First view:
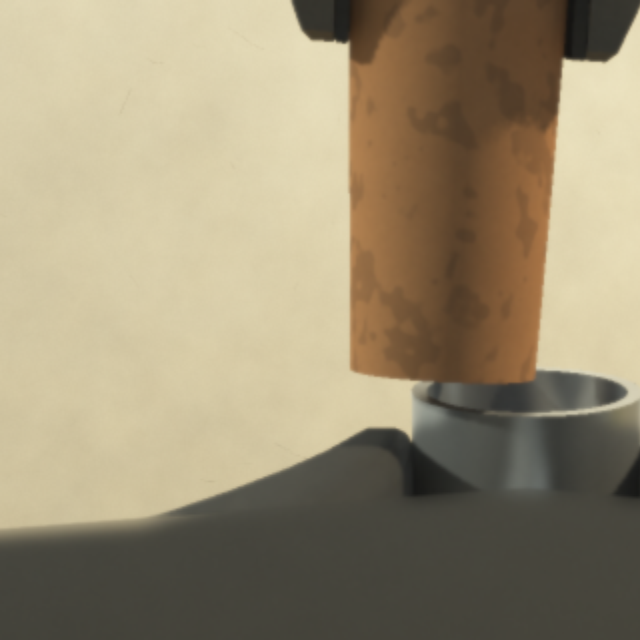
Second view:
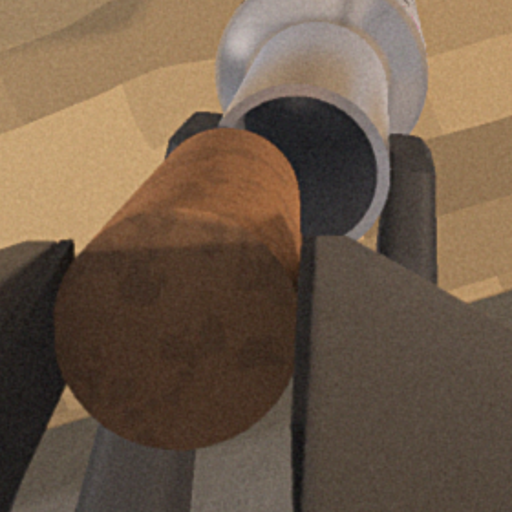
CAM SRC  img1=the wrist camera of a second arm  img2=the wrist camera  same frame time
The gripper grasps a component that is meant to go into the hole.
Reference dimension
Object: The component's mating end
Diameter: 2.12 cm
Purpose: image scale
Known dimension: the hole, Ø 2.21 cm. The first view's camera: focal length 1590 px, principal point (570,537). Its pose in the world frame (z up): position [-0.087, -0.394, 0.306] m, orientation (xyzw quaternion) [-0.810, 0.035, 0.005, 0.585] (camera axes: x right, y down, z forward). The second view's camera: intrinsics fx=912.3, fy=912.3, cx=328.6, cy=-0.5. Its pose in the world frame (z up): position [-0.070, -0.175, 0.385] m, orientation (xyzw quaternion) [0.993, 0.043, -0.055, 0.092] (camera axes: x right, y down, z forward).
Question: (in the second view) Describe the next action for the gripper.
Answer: Tilt the component's back end 7 deg away from the viewer, pivoting on its tip. Move the component 8.0 mm to the right and 5.8 mm toward the viewer. Then slide it straight in.
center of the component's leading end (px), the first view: (443,373)
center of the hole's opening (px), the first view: (527,389)
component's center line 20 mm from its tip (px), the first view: (451,182)
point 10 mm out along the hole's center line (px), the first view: (528,299)
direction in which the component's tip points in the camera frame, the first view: [-0.06, 0.98, 0.19]
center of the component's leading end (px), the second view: (226,199)
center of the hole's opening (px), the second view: (297,173)
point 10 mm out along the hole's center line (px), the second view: (290,201)
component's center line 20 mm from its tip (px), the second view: (207,249)
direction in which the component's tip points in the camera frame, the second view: [0.00, -0.06, 1.00]
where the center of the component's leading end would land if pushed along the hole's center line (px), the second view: (229,192)
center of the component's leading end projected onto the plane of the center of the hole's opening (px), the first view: (443,396)

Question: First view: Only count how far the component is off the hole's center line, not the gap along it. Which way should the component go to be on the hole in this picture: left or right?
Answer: right

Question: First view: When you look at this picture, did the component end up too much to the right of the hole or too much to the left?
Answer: left
